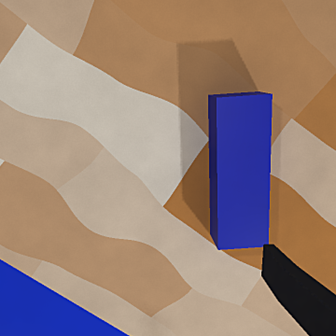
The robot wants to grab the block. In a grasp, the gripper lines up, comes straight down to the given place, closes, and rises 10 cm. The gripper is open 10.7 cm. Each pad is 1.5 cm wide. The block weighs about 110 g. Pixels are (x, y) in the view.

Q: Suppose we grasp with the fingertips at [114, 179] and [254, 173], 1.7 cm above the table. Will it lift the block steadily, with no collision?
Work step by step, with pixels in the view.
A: Way in: a finger hits the block at [259, 187].
Answer: No.
